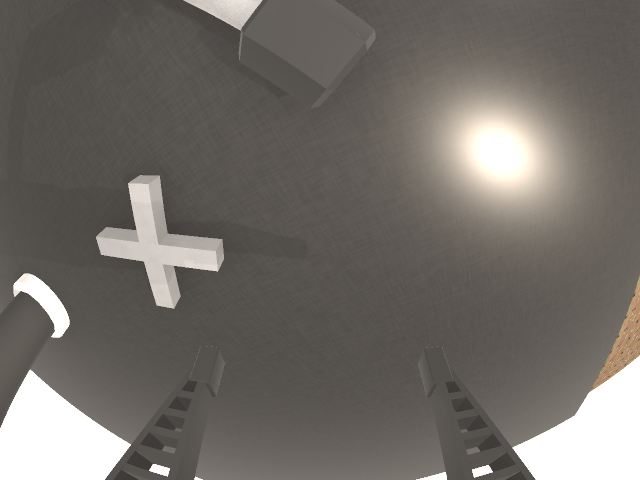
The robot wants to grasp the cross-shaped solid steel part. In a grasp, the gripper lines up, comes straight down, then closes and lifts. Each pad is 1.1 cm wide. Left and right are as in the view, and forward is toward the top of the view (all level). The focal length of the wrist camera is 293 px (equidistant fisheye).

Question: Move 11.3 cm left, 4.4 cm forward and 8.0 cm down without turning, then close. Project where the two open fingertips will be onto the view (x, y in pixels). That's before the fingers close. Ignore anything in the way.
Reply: (105, 211) and (221, 206)

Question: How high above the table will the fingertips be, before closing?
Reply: 0.4 cm

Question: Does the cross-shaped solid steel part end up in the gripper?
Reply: Yes.

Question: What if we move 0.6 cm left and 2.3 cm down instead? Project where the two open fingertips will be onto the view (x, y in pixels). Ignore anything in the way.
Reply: (221, 322) and (399, 324)

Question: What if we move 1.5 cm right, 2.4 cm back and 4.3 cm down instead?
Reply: (269, 326) and (419, 324)

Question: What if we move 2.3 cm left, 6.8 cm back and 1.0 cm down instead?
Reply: (218, 398) and (360, 404)

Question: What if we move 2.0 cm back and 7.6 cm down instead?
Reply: (254, 289) and (389, 289)
